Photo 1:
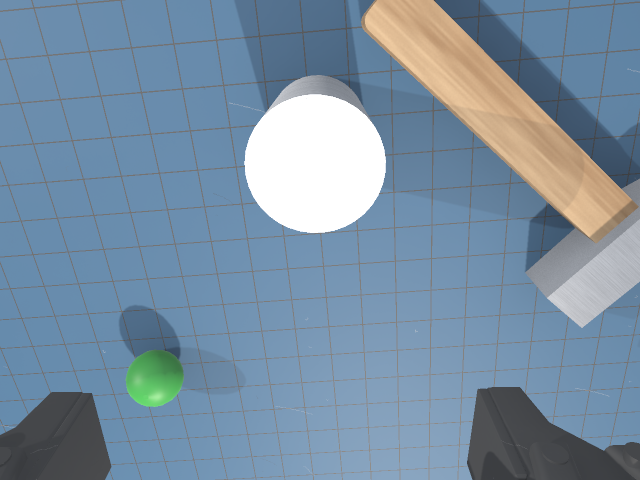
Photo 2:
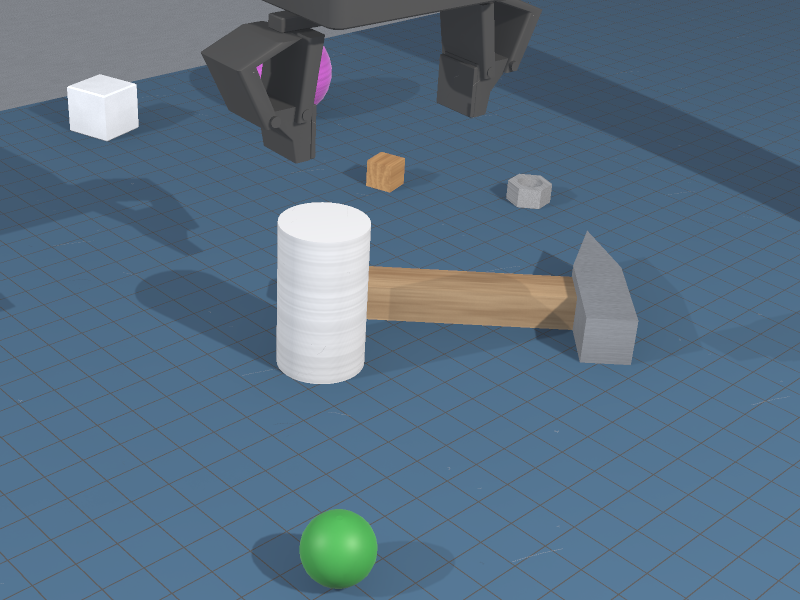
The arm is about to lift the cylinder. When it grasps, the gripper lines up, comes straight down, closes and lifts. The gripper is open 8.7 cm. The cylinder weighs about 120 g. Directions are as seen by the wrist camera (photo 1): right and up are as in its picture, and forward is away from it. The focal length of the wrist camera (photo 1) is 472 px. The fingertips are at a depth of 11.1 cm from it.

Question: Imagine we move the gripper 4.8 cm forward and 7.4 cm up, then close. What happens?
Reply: It's held firmly, and lifts cleanly.
